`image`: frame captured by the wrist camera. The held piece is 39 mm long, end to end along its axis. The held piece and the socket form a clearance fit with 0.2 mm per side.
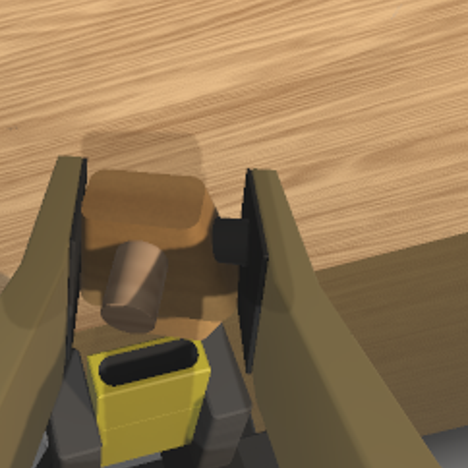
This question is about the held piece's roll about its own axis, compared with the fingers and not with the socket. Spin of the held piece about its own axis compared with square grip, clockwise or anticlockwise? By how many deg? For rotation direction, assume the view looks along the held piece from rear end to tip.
Clockwise, 10 deg
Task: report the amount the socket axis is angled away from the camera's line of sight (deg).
23 deg
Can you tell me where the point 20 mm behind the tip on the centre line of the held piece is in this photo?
(158,266)
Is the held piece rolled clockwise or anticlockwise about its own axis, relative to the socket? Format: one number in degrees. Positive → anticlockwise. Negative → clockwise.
-28
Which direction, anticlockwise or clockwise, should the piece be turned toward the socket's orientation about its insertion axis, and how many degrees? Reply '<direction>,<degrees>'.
anticlockwise,28
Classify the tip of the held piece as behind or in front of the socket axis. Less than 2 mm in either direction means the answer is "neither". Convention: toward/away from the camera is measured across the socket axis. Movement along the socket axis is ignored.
Behind
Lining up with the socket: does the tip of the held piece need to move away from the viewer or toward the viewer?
Toward
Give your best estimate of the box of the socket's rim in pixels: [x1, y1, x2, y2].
[98, 339, 198, 385]
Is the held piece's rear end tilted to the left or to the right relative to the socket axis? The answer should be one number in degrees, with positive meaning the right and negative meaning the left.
-12
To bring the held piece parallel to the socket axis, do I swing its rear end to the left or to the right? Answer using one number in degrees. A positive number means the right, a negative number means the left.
12
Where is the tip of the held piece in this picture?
(171,326)
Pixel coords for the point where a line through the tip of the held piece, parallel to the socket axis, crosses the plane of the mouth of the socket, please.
(167,353)
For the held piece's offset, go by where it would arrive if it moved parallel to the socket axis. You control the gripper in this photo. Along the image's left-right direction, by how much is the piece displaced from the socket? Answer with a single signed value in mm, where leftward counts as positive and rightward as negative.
-3.2 mm
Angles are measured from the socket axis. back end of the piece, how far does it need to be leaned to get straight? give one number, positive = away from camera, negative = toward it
-2°
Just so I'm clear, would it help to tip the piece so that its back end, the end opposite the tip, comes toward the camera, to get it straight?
Yes
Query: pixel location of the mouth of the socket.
(148,362)
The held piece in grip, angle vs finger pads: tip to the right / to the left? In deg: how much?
Right, 11 deg
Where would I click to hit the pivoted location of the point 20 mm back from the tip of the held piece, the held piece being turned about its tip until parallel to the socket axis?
(181,273)
